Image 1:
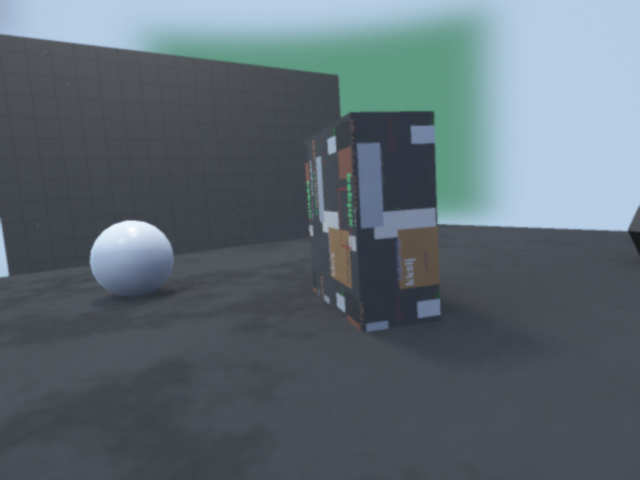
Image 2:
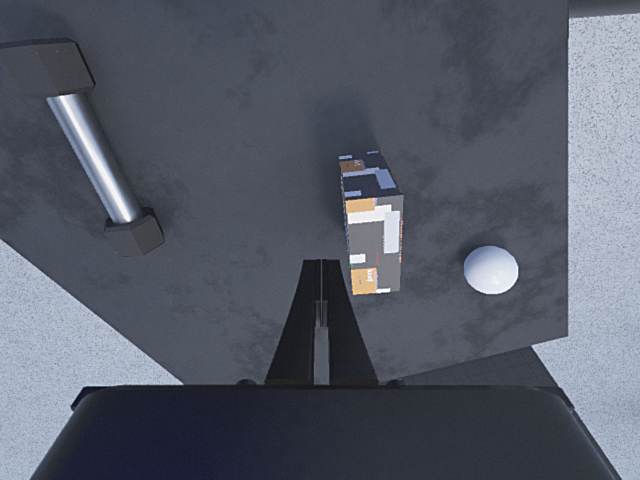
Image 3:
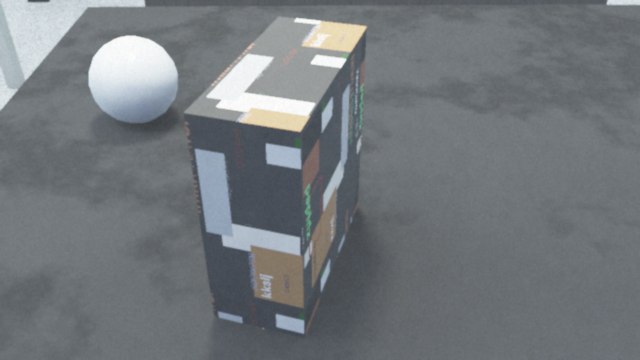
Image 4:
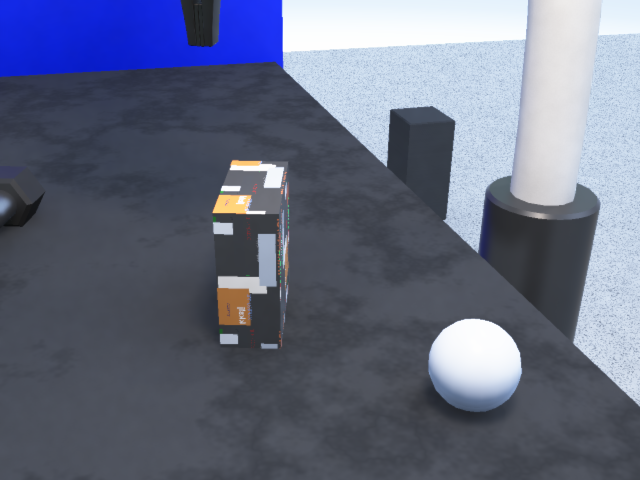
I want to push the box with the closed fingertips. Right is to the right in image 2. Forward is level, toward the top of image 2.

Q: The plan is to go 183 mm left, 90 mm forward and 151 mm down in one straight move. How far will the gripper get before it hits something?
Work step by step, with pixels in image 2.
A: Path of the gripper's tip: (321, 271) to (47, 21)
Height above the table: 157 mm to 6 mm
After 218 mm, a finger hits the dumbbell at (65, 56).
Answer: About 218 mm
